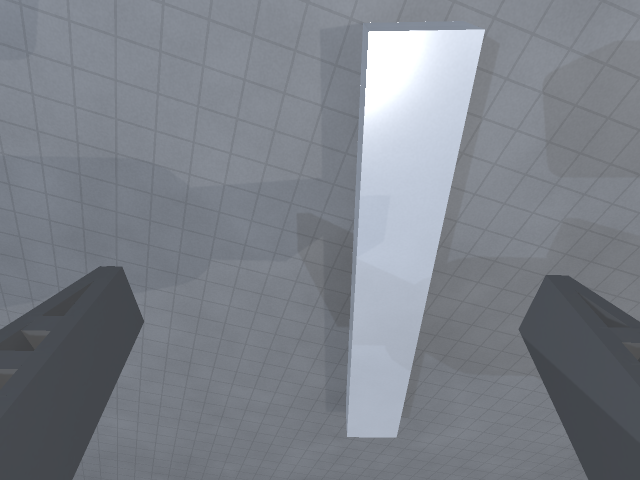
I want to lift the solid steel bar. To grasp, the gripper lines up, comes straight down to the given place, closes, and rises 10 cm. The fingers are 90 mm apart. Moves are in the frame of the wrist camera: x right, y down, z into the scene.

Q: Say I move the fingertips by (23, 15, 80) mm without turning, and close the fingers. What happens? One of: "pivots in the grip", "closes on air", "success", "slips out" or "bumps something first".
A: success

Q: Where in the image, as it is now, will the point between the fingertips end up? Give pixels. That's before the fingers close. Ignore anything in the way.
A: (378, 304)
